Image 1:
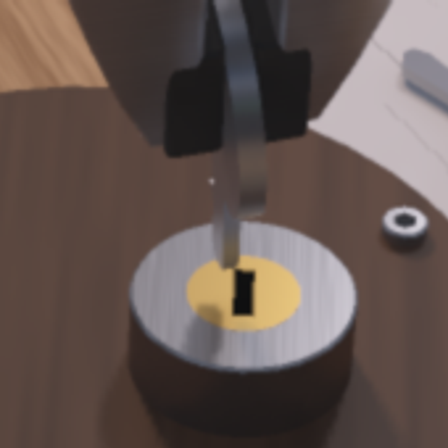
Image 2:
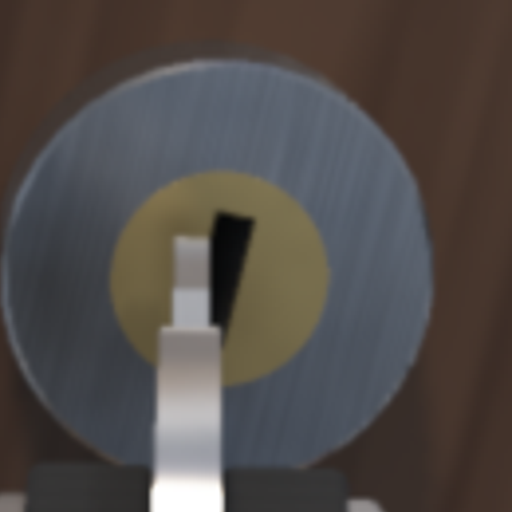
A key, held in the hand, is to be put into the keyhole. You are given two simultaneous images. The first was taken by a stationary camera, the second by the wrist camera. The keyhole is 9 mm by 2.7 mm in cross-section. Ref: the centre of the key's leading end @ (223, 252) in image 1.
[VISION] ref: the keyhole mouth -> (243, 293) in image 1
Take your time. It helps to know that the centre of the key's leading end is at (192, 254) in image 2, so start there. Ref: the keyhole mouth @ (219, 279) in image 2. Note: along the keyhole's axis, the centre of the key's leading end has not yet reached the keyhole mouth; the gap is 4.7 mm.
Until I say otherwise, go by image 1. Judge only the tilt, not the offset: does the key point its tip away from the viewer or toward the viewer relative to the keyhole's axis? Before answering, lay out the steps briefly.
Tip at (223, 252)
30 mm back along its center line: (227, 119)
If it were straight, that would be at (232, 52)
The difference has a component of 54.1 px toward the viewer
At about 5.26 px/mm, that's 54.1 / 5.26 = 10.3 mm
Its back end leans asin(10.3 / 30) = 20° that way, so its tip points away from the viewer
So: away
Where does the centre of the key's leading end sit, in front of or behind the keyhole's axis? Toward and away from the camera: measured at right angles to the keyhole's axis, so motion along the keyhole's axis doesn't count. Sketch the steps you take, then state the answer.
Image 1: tip at (223, 252), keyhole at (243, 293)
Image 2: tip at (192, 254), keyhole at (219, 279)
Let g be the gap along the axis, d the offset away from image 1's camera, and s the offset to the right in image 1
s ≈ -2.8 mm
In image 1 it looks 4.9 mm out along the axis: 0.76 g + 0.65 d = 4.9
In image 2 it looks -2.2 mm out along the axis: 0.22 g - 0.76 d + 0.61 s = -2.2
Solving: g = 4.7 mm, d = 2.0 mm
So: behind
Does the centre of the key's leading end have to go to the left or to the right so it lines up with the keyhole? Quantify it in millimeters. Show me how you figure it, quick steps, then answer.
Tip at (223, 252), keyhole at (243, 293)
Gap along the axis ≈ 4.7 mm
Pushed straight in, it lands at (221, 281)
Its miss has a component of 22.3 px to the left
Scale that way ≈ 7.99 px/mm
Offset = 22.3 / 7.99 = 2.8 mm
So: right, 2.8 mm
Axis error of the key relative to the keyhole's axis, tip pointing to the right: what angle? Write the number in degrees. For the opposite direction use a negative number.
0
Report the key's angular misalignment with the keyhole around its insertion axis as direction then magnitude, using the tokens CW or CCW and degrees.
CCW 14
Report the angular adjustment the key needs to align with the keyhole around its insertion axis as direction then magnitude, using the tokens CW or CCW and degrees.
CW 14
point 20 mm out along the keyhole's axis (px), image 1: (250, 165)
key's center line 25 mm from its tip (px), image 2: (187, 482)
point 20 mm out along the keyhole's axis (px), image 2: (252, 349)
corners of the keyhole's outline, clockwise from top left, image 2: (216, 209), (256, 218), (223, 349), (183, 340)
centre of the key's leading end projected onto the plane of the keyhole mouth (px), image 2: (186, 240)
